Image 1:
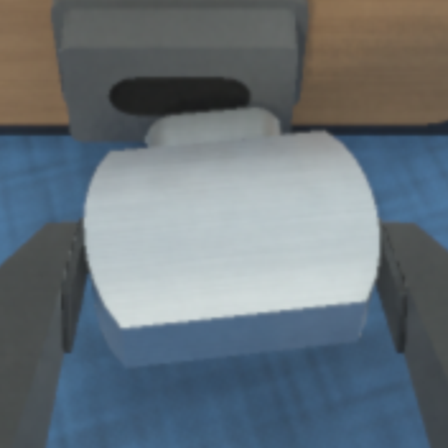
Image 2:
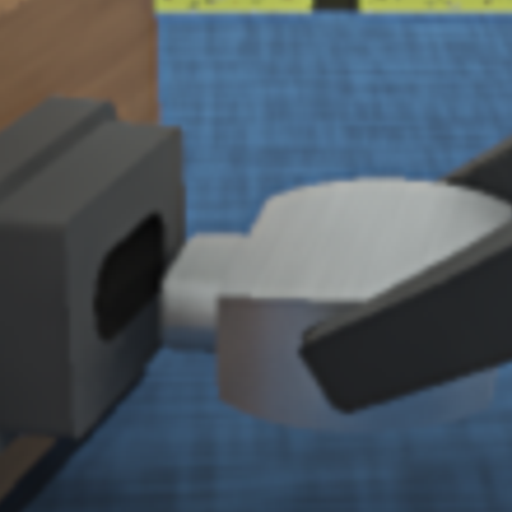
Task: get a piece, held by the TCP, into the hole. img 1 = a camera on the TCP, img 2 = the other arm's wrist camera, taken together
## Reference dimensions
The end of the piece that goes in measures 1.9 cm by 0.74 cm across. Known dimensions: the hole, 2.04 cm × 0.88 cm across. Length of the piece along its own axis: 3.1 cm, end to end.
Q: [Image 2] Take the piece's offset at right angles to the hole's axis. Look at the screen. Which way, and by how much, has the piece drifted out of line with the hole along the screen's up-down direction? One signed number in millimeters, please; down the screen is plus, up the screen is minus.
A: +1.2 mm

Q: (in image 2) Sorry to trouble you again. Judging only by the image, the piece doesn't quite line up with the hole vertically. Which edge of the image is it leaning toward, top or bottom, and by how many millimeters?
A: Bottom, 1.2 mm

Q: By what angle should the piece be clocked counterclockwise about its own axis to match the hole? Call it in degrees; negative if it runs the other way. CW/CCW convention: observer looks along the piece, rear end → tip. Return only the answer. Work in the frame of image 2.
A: 0

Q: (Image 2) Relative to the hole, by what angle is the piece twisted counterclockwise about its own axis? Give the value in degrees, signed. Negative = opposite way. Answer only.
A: 0
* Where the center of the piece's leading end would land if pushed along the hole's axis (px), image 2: (148, 289)

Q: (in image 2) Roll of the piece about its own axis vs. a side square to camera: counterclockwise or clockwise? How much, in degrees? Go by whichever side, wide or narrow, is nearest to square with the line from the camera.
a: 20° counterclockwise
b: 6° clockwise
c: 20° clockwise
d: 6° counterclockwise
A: a
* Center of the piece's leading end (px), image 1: (212, 127)
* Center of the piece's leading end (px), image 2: (179, 291)
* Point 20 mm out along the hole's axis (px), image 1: (177, 219)
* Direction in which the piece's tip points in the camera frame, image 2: [-1.00, -0.04, -0.05]
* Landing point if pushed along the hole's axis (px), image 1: (212, 110)
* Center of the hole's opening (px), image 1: (179, 97)

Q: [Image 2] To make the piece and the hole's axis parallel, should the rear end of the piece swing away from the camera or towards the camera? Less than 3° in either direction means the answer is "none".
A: Towards

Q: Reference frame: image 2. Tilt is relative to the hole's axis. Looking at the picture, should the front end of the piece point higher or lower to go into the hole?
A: higher
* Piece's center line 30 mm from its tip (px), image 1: (242, 325)
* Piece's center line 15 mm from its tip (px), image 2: (335, 296)

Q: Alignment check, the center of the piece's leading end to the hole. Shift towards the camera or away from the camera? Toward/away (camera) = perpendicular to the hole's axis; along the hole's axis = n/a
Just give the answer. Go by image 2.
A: Towards
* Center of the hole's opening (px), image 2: (131, 275)
